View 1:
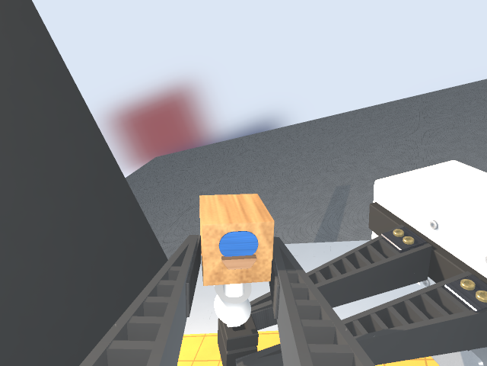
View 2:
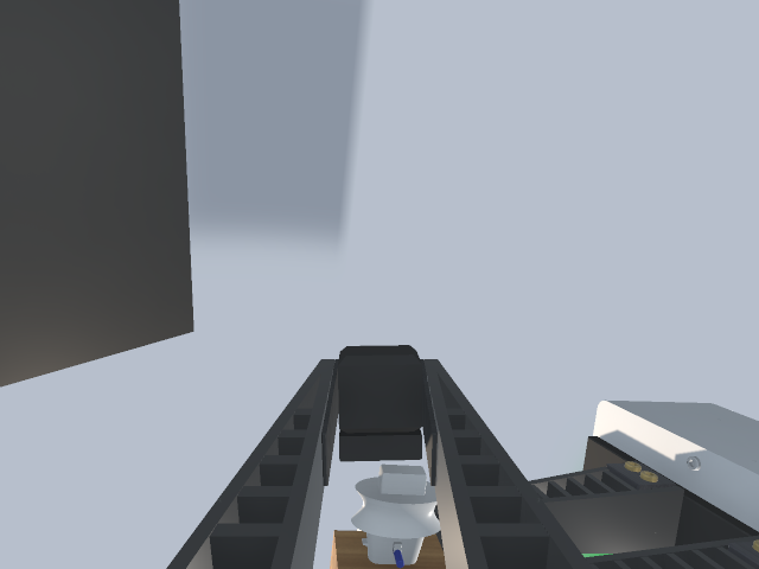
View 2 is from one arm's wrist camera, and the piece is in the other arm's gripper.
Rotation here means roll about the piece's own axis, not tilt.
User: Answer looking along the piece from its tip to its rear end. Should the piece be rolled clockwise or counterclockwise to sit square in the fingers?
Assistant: Counterclockwise
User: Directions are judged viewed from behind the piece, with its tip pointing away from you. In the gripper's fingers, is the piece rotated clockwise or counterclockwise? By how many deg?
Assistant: 7.9° counterclockwise
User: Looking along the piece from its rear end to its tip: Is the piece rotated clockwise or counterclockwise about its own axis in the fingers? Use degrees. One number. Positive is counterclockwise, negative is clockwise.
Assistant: 7.9
